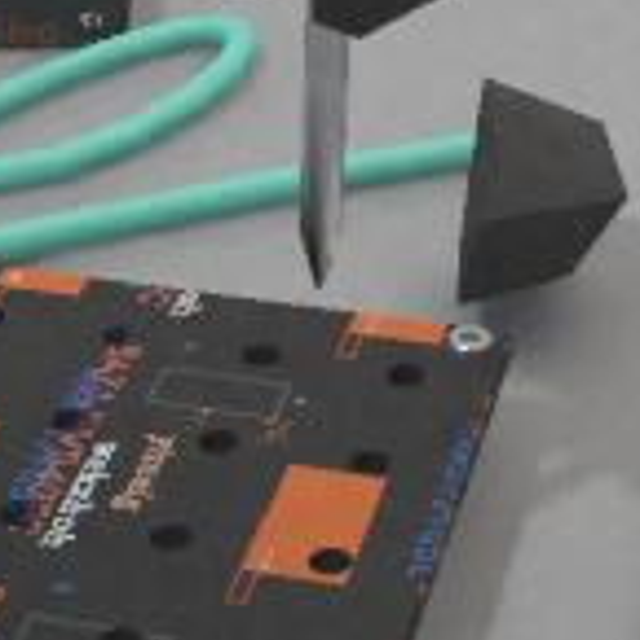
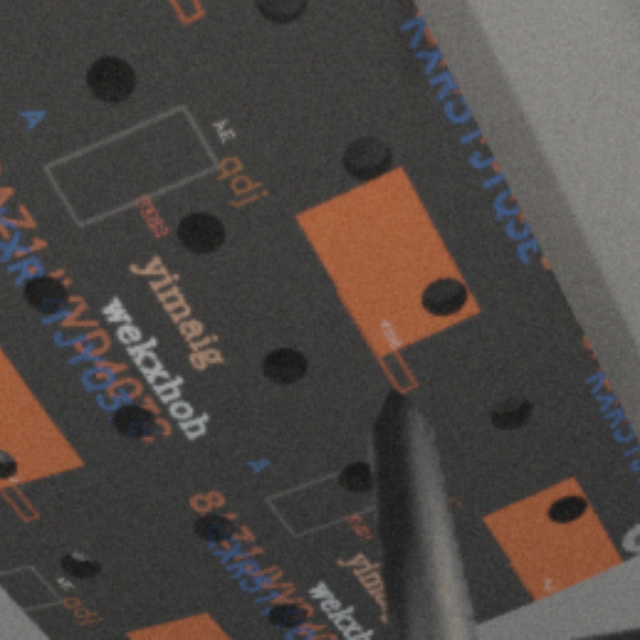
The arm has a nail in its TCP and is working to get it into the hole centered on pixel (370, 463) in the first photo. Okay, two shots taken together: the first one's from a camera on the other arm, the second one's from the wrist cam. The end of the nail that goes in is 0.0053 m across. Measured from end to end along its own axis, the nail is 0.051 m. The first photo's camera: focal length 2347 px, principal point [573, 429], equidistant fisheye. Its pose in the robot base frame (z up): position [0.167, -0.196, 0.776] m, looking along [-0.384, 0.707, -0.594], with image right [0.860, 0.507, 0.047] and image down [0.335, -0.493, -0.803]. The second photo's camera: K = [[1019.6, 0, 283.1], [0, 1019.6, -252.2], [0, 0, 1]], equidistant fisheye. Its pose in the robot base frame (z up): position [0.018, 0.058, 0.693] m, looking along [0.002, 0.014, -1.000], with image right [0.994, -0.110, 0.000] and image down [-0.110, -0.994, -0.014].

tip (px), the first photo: [318, 288]
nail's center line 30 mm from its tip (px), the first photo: [326, 69]
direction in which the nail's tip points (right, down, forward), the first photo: [-0.08, 0.85, 0.53]
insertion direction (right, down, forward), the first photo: [-0.05, 0.80, 0.59]
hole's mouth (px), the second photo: [367, 158]
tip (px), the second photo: [393, 391]
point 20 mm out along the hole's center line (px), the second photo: [383, 234]
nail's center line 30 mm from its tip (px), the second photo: [429, 612]
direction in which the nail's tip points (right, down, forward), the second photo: [0.02, 0.10, 1.00]
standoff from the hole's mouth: 33.3 mm
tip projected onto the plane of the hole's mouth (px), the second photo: [365, 232]
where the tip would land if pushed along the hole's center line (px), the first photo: [323, 496]
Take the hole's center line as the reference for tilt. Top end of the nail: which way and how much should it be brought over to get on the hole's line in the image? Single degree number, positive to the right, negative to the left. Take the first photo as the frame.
-2°
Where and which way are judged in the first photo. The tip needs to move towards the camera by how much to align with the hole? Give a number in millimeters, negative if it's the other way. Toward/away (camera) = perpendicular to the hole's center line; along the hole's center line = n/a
-7.2
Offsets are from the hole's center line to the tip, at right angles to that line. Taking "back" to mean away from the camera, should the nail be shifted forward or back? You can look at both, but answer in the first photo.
back
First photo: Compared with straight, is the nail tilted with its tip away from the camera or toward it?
It's tilted with its tip toward the camera.
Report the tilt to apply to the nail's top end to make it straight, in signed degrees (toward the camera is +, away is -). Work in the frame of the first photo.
+4°
